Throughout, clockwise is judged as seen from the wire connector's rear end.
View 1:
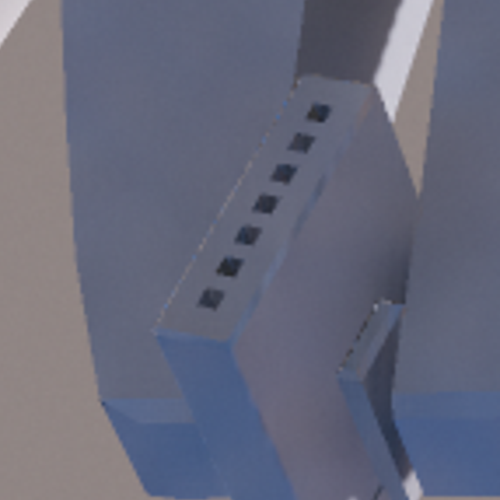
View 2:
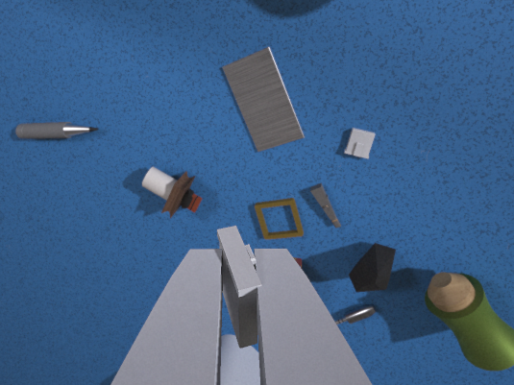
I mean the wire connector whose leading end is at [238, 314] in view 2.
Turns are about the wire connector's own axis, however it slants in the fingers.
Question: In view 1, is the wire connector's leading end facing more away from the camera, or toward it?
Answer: toward
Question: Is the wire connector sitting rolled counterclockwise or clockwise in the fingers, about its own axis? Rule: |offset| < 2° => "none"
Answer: counterclockwise
